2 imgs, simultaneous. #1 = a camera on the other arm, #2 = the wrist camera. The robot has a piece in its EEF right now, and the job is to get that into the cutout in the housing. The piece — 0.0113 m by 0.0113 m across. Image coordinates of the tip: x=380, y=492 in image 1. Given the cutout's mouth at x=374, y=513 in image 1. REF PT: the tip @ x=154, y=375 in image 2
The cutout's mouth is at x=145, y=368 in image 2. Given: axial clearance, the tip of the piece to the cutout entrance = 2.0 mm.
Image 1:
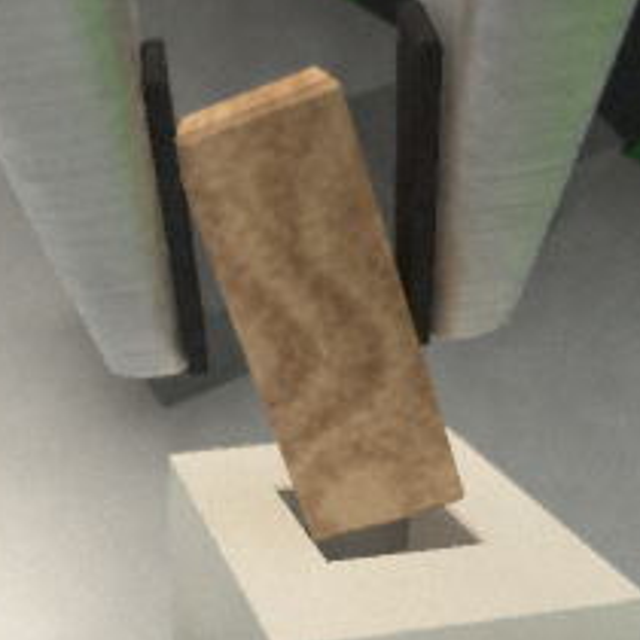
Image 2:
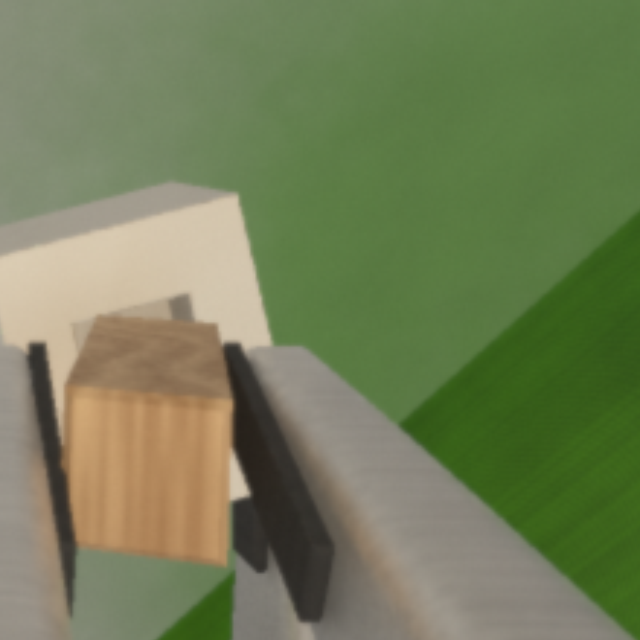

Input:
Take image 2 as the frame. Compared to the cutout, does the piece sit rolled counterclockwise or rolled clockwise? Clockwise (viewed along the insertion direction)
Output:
Clockwise

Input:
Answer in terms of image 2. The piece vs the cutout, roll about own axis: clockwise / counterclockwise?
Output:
Clockwise

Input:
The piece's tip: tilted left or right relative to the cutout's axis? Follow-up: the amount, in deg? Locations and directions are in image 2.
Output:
Right, 20.2°

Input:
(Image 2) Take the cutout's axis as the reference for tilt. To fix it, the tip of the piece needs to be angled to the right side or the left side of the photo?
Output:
It needs to be angled to the left side.

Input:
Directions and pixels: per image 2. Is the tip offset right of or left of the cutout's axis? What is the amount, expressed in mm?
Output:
0 mm

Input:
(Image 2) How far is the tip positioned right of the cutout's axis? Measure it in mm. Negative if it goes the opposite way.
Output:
0
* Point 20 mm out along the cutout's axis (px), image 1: x=394, y=262
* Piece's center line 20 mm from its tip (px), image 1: x=299, y=251
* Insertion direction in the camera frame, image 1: [0.01, 0.92, 0.39]
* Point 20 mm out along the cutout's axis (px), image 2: x=226, y=429
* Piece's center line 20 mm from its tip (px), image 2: x=148, y=432
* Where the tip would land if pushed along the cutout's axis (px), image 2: x=148, y=370
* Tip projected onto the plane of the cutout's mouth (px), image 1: x=378, y=514
